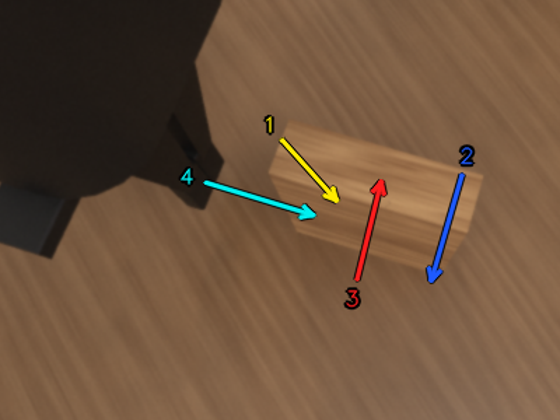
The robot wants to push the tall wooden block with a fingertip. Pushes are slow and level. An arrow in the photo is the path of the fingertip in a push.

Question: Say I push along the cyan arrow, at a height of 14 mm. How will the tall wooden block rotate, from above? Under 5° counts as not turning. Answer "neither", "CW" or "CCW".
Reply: neither
